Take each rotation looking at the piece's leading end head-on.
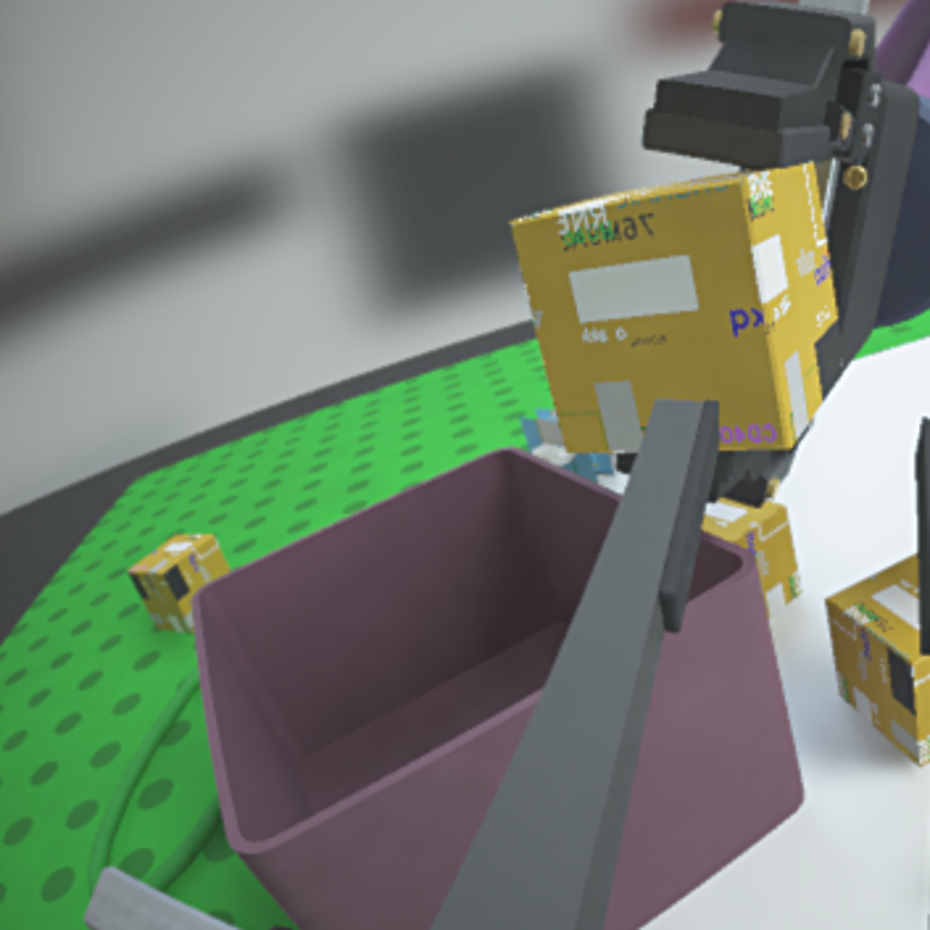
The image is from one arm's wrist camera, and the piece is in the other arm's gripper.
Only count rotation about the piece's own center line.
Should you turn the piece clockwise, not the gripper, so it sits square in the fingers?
Yes
